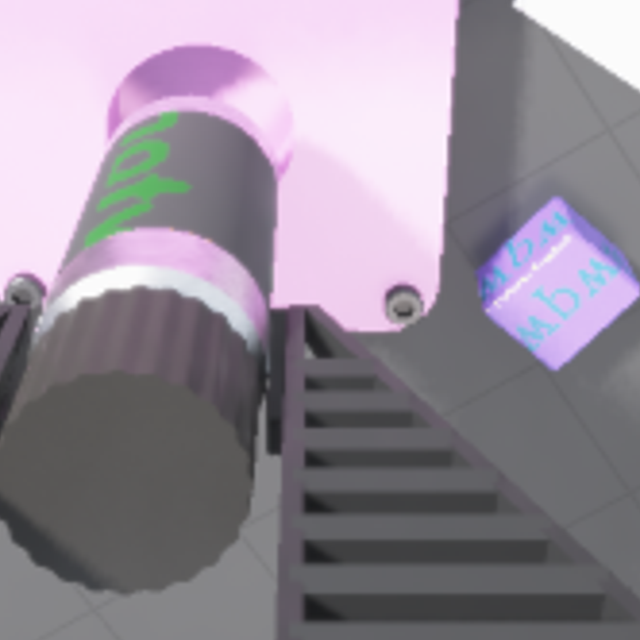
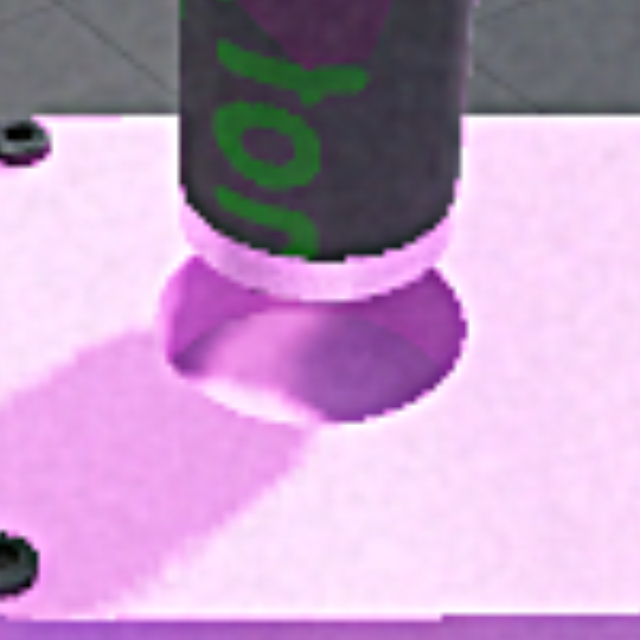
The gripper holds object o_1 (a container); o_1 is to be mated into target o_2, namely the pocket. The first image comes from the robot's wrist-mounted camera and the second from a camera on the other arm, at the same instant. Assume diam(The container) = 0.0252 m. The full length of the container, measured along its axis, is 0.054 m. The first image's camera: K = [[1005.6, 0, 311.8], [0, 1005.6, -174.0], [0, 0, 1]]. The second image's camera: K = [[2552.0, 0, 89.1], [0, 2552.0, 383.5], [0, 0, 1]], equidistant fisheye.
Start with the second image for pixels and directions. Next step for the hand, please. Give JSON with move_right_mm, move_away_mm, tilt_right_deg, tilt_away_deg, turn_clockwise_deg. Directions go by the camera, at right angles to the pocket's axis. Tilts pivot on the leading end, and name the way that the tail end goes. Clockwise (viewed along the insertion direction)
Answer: {"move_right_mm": 0.0, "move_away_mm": 0.0, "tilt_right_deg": 0, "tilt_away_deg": 0, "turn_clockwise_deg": 0}
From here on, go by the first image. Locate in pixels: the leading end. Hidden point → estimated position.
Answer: [192, 170]
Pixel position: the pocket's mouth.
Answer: [200, 133]
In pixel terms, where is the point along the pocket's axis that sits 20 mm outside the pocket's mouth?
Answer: [184, 206]
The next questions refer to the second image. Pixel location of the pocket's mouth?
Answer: [310, 319]
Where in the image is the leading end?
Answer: [315, 229]
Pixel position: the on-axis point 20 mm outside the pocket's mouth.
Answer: [319, 148]
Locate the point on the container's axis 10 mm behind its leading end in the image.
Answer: [320, 141]
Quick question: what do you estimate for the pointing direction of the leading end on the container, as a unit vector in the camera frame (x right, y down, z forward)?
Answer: [0.01, 0.75, 0.66]
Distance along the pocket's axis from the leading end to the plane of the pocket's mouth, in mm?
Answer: 10.8 mm
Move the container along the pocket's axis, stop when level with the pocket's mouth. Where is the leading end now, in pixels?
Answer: [310, 319]
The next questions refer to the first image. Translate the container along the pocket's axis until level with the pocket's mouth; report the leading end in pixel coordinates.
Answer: [200, 133]
